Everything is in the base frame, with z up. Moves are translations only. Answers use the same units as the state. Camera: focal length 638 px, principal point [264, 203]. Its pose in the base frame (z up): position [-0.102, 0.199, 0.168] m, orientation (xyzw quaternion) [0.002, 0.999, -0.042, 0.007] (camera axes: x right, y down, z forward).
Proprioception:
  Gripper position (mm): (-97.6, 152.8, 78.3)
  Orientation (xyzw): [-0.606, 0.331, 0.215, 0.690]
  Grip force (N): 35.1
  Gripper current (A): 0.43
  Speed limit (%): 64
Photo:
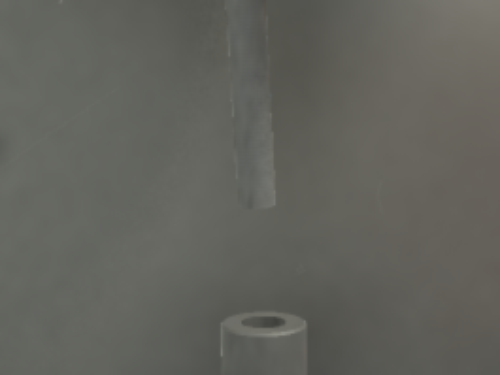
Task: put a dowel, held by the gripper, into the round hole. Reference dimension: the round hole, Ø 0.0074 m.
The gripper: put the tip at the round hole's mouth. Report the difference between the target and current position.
(-1.0, 18.8, -2.1)
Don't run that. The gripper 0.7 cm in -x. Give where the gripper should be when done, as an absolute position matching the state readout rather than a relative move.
(-104.6, 152.8, 78.3)
